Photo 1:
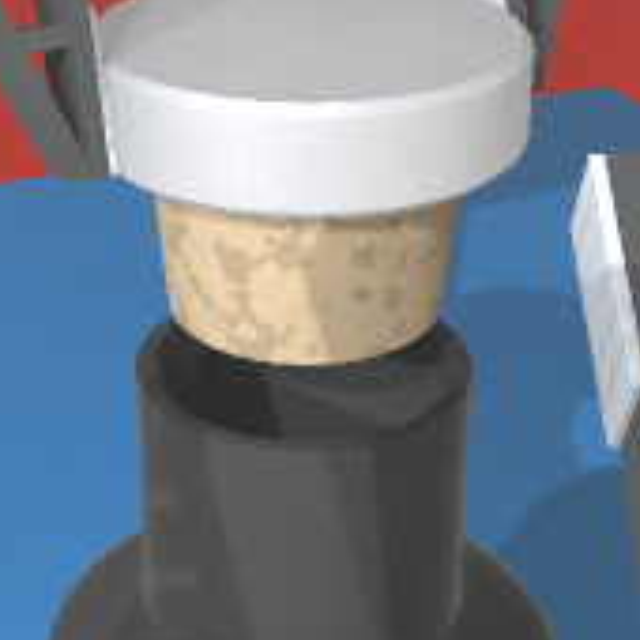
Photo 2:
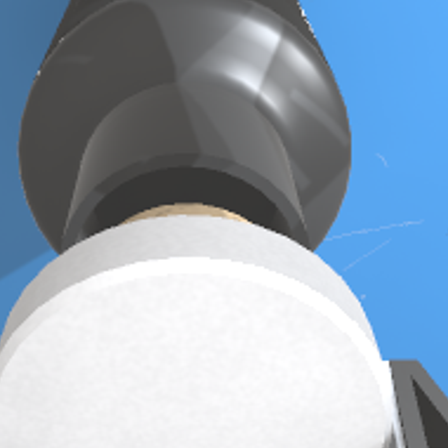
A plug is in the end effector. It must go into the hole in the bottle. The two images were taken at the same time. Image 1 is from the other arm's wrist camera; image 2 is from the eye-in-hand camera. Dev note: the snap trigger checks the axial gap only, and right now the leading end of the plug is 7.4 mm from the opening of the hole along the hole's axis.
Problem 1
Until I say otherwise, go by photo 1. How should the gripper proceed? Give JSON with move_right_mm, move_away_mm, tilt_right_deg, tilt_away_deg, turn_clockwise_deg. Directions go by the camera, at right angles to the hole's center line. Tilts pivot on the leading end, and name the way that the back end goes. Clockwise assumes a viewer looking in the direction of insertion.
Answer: {"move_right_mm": -0.1, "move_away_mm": 0.2, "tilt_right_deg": 0, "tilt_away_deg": 0, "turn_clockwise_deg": 0}
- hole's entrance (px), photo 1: (303, 359)
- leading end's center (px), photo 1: (304, 297)
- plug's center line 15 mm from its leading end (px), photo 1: (305, 162)
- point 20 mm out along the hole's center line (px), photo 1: (304, 184)
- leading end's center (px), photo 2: (186, 300)
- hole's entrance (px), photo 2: (185, 274)
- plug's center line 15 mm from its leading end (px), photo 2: (186, 366)
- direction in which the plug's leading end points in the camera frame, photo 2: [0.00, -0.59, 0.81]
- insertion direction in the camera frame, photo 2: [0.00, -0.59, 0.81]
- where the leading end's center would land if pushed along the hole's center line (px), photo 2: (185, 273)
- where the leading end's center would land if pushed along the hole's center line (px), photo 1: (304, 360)
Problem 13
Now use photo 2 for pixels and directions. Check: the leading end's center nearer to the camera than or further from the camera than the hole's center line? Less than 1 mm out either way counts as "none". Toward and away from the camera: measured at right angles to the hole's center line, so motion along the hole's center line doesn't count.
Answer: none
